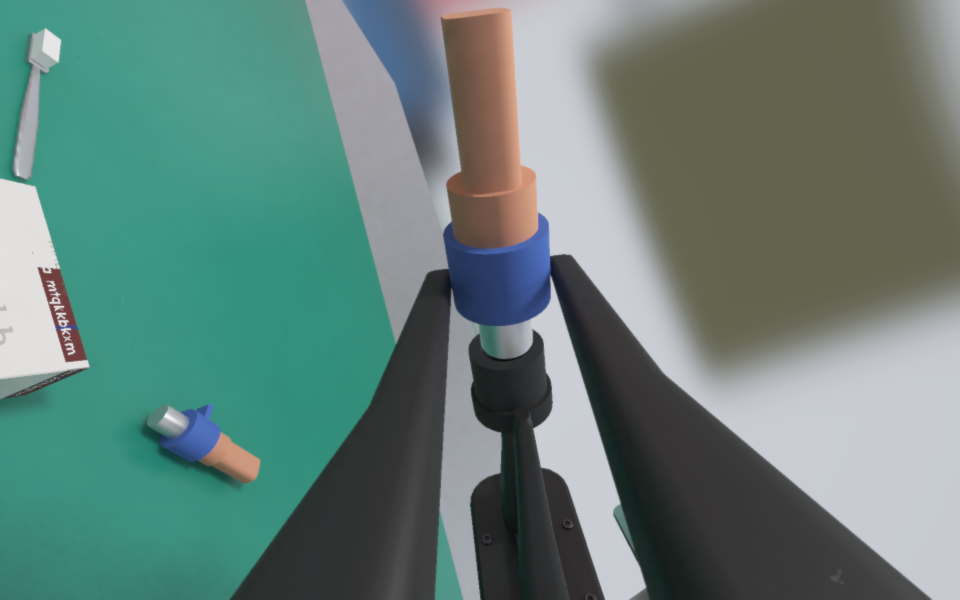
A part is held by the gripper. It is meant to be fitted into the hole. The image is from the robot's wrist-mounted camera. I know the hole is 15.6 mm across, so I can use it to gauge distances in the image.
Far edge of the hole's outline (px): (503, 331)
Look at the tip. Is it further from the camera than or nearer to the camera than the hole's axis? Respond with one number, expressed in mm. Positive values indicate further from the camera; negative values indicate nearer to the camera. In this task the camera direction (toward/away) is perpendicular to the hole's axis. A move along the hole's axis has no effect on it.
-11.8
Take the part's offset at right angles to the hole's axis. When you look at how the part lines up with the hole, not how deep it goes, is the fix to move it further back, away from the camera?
Yes
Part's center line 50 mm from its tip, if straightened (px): (484, 160)
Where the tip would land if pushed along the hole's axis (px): (510, 369)
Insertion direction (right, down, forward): [0.13, 0.85, 0.50]
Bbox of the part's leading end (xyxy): [482, 327, 531, 358]
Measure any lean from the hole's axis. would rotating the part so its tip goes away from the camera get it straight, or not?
no
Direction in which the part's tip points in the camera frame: [0.11, 0.82, 0.56]
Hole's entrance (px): (505, 345)
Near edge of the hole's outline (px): (507, 361)
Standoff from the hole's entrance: 9.7 mm
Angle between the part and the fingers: 86.2°
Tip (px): (506, 342)
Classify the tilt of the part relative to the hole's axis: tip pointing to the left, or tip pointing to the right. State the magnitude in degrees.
Left, 1.1°
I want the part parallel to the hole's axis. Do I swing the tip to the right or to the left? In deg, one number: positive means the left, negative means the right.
-1.1
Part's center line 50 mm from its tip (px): (489, 164)
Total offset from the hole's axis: 11.8 mm
